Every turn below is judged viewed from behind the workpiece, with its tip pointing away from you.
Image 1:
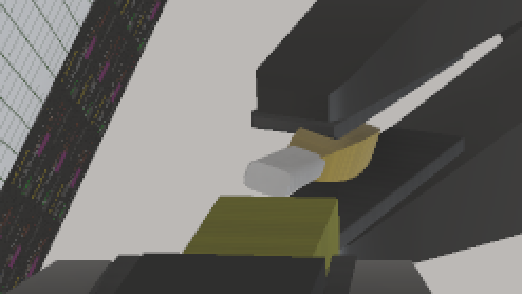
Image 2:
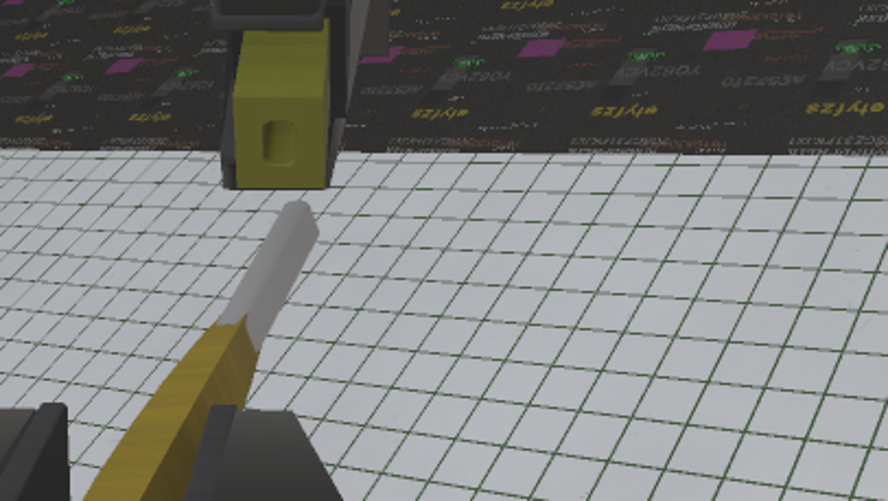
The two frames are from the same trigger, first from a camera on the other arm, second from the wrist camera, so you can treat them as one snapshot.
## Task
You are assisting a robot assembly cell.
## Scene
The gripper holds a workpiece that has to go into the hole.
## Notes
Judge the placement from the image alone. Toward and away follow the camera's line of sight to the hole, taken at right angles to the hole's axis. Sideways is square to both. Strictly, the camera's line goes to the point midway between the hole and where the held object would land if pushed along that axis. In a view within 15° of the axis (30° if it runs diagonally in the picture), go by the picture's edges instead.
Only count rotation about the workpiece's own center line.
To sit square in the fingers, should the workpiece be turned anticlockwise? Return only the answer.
no
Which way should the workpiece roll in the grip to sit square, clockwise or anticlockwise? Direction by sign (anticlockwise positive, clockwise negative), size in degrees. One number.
-17
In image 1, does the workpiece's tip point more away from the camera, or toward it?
toward
